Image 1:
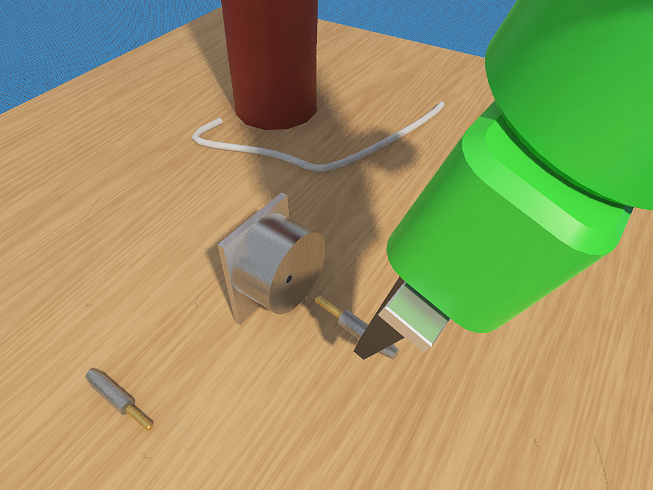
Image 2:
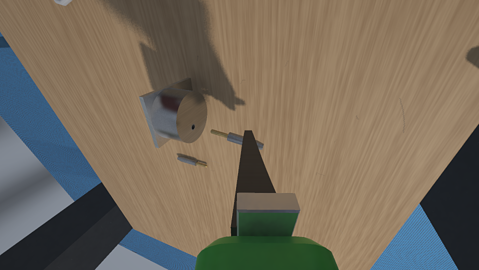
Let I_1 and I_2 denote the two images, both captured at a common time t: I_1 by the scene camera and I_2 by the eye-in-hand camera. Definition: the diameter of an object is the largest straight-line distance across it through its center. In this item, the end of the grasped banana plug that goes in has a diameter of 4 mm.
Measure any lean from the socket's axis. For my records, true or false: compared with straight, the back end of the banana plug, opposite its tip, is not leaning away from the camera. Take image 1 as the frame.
True
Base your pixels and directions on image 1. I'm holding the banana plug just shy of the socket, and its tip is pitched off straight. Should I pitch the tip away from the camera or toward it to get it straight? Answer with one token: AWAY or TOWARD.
TOWARD
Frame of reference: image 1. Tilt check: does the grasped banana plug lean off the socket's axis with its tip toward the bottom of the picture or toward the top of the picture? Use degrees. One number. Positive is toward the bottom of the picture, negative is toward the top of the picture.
-5
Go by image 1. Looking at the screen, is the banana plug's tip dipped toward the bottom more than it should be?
No
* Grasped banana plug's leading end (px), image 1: [316, 297]
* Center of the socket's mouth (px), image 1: [288, 279]
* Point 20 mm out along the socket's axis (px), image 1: [319, 296]
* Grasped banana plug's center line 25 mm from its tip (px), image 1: [354, 324]
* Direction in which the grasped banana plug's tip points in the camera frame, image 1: [-0.75, -0.48, 0.47]
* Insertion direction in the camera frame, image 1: [-0.81, -0.41, 0.42]
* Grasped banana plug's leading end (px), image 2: [211, 131]
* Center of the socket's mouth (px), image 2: [193, 127]
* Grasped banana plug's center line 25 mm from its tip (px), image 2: [236, 138]
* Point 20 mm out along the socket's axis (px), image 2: [211, 131]
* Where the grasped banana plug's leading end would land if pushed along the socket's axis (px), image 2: [193, 127]
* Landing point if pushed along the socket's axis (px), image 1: [287, 281]
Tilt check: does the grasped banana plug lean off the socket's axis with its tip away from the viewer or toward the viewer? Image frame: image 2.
Toward
